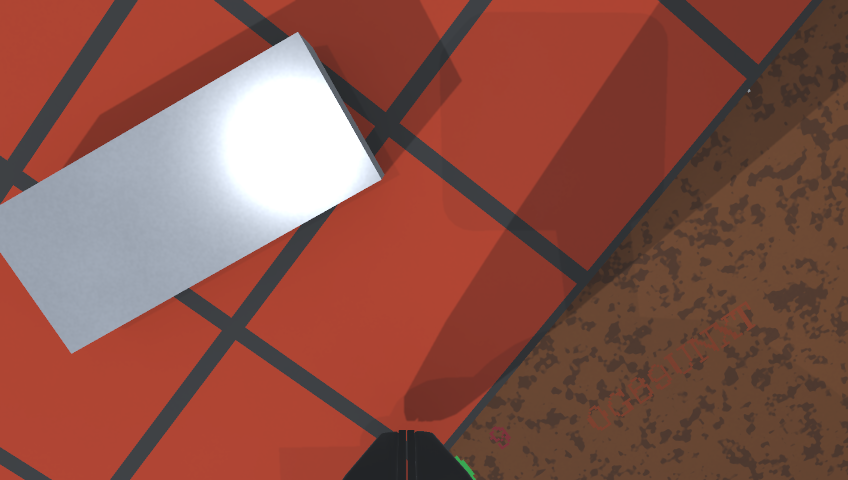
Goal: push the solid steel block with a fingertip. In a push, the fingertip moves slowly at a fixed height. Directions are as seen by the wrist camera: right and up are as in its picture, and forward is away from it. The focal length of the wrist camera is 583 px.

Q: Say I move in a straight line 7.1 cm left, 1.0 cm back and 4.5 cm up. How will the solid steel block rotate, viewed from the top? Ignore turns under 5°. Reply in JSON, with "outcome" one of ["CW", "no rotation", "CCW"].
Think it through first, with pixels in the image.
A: The push goes from [406, 440] to [78, 248].
In the image, it goes mostly left.
The center of mass is at [196, 195]. Projected to the push's height, it's at [203, 193].
The push's line passes below the center of mass.
Pushing left, below the center of mass, turns it clockwise.
Answer: {"outcome": "CW"}

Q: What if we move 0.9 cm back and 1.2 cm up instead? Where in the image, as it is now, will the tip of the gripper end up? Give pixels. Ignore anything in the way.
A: [403, 398]

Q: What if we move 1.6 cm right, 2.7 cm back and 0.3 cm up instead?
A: [488, 473]
